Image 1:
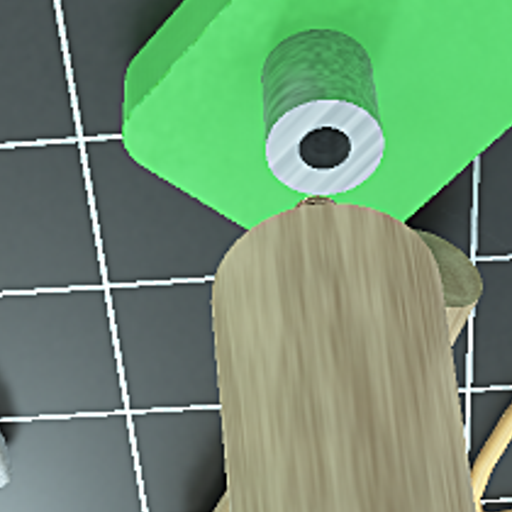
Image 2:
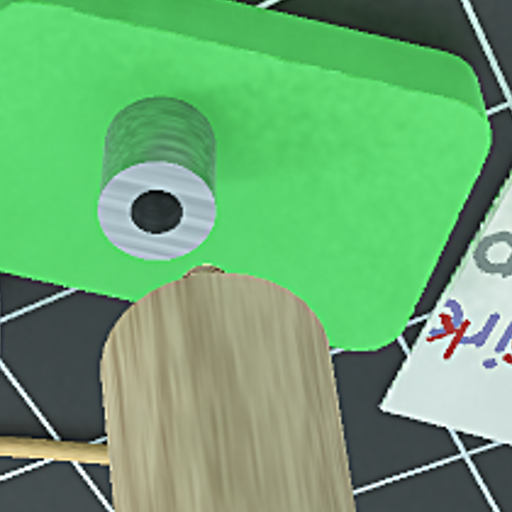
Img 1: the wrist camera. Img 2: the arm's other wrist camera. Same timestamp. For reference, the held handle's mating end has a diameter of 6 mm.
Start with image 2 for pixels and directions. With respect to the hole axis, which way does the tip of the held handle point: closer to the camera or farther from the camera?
Farther
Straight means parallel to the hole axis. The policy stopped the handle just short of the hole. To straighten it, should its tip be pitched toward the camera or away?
Its tip should be pitched toward the camera.
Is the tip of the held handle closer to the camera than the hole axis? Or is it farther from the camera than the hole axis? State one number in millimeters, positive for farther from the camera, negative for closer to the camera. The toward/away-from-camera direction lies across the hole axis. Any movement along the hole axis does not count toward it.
-5.8
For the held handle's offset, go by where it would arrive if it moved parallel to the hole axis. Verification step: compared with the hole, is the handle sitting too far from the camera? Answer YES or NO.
NO
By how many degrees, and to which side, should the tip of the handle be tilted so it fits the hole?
4° to the right
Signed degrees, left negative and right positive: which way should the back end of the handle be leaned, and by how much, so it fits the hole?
-4°
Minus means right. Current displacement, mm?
-6.0 mm
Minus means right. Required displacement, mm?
6.0 mm
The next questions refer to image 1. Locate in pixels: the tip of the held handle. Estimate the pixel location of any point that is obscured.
(316, 216)
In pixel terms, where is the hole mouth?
(324, 148)
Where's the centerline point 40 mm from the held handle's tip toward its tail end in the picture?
(345, 459)
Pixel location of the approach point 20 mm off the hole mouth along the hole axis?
(335, 249)
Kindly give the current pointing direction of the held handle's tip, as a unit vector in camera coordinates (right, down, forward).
[0.02, -0.61, 0.80]
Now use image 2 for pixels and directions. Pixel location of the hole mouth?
(156, 212)
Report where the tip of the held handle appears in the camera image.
(204, 285)
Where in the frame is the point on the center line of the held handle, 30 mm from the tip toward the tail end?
(226, 458)
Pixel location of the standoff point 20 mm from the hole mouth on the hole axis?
(151, 306)
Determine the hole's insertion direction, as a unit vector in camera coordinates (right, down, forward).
[0.09, -0.63, 0.77]
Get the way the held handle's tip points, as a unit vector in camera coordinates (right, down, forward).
[0.02, -0.61, 0.80]
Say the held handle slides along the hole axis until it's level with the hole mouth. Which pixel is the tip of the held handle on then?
(205, 174)
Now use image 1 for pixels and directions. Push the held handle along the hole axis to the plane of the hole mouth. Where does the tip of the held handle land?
(304, 97)
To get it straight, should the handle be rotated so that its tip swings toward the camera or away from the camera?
Toward the camera
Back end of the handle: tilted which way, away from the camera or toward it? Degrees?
Toward the camera, 5°
